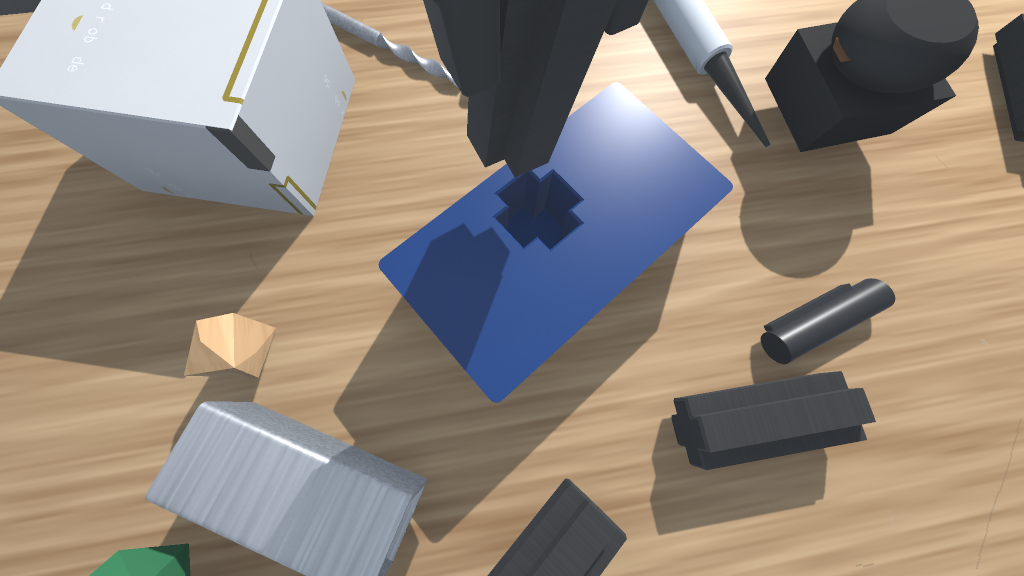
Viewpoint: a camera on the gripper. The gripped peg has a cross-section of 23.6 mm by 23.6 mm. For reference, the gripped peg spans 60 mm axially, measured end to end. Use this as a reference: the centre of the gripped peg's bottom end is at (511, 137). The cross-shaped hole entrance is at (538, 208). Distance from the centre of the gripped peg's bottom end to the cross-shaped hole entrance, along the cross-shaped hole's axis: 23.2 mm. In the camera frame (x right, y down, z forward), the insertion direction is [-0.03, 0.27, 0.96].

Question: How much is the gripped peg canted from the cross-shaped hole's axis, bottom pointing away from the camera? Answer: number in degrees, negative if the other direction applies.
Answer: 2
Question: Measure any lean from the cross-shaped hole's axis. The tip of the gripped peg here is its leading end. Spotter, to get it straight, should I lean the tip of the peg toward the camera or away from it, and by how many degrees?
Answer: Toward the camera, 2°
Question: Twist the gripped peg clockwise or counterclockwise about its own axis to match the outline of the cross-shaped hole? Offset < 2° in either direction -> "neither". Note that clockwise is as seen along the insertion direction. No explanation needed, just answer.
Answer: counterclockwise
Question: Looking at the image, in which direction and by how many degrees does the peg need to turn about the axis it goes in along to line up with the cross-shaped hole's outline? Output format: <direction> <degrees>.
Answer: counterclockwise 13
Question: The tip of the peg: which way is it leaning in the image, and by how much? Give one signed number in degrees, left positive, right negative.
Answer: 6°
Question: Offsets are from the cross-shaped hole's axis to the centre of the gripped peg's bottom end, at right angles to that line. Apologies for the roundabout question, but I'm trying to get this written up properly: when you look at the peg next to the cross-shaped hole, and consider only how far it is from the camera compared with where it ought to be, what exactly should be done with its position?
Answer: Move it closer to the camera
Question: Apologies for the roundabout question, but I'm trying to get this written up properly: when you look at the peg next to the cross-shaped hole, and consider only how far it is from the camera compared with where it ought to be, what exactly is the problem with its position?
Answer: It's too far from the camera
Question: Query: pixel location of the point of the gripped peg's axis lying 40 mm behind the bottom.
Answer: (538, 22)
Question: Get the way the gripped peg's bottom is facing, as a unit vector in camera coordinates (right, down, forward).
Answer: [-0.13, 0.22, 0.97]
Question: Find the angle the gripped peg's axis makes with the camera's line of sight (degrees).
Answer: 34°
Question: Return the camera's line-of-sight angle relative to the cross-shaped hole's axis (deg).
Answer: 27°
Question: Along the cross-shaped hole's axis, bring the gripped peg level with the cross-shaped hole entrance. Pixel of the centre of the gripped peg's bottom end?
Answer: (509, 179)
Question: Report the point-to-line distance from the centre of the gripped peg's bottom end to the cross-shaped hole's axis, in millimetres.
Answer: 14.5 mm
